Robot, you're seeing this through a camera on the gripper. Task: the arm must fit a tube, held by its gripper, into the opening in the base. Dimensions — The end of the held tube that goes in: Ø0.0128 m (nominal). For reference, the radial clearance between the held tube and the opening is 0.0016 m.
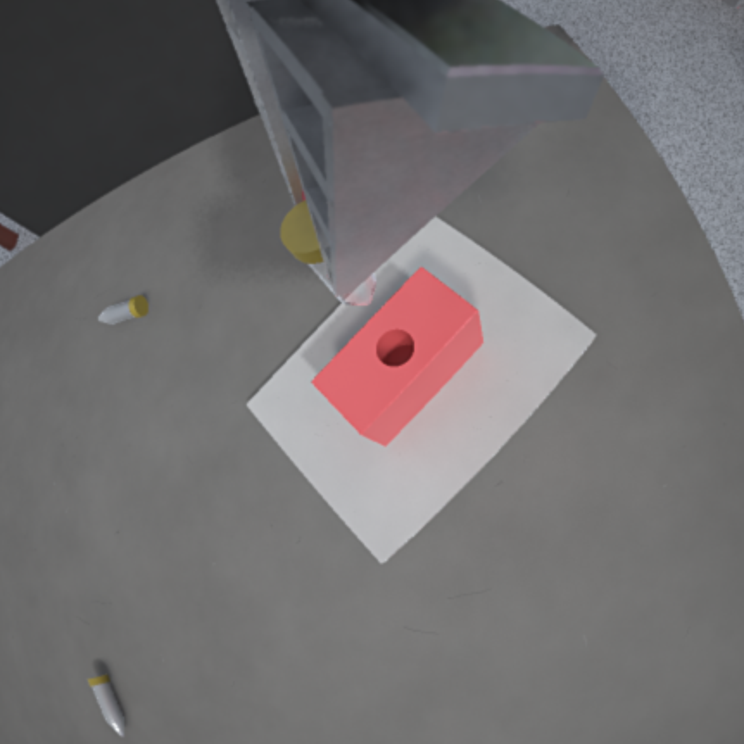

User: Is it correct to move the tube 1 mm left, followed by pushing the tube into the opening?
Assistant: Yes. It's already straight, so go ahead.

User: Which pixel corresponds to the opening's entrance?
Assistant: (395, 347)

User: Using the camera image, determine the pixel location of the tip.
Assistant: (366, 300)

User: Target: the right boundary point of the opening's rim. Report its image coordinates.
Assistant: (414, 345)

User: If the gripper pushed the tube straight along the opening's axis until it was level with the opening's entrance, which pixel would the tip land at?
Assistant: (398, 346)
